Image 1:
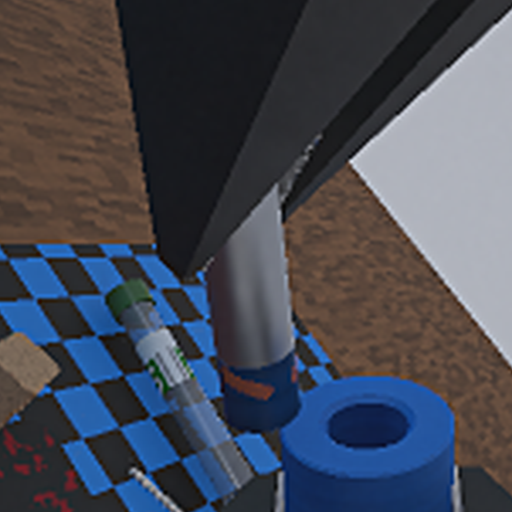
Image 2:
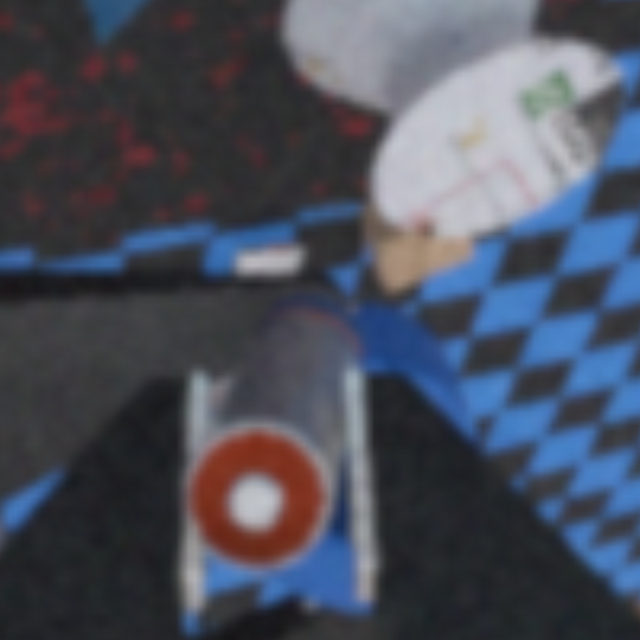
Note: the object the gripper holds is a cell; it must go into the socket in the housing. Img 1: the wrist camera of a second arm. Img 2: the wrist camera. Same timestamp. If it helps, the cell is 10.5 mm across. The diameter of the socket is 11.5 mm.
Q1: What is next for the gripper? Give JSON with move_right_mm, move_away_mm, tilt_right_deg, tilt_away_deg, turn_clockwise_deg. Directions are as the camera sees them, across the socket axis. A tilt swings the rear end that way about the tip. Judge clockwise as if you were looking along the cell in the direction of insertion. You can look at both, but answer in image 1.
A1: {"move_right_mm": 14.3, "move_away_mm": -3.1, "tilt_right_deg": 3, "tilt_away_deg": 4, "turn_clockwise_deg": 0}

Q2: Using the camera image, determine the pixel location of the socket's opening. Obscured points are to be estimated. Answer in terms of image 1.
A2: (367, 420)

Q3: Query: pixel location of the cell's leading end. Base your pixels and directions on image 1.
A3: (263, 411)

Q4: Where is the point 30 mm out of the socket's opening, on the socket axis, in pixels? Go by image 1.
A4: (364, 217)

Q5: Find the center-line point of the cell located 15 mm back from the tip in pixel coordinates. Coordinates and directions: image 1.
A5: (251, 319)

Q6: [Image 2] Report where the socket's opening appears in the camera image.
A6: (362, 487)

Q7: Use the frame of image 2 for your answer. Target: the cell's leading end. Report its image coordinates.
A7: (309, 347)

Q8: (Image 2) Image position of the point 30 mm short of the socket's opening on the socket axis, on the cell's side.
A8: (374, 611)

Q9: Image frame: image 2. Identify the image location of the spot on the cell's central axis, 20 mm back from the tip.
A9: (289, 404)

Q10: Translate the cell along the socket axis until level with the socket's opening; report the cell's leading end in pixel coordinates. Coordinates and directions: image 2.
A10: (309, 346)

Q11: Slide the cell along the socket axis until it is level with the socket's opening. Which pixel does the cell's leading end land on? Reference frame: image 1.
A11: (263, 414)
